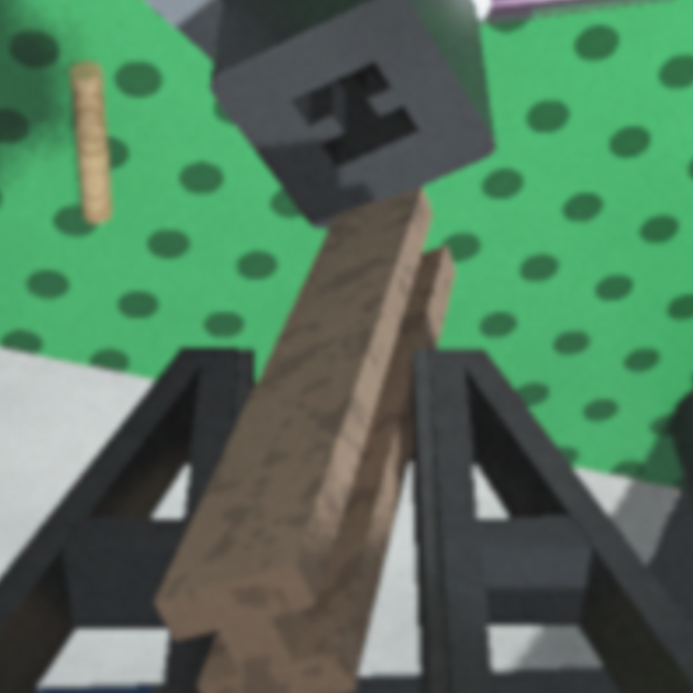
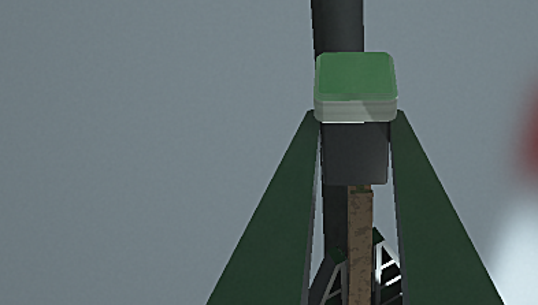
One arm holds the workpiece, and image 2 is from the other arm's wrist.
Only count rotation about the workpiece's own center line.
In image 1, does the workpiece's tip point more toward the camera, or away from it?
Away
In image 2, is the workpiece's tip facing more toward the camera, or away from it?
Toward
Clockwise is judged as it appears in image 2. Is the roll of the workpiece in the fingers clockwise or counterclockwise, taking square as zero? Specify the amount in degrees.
Clockwise, 23 degrees
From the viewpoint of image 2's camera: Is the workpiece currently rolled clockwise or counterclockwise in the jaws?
Clockwise
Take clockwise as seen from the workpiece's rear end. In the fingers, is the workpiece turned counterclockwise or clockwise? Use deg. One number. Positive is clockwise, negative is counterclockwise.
-23
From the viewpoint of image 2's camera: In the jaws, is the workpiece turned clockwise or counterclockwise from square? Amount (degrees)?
Clockwise, 23 degrees
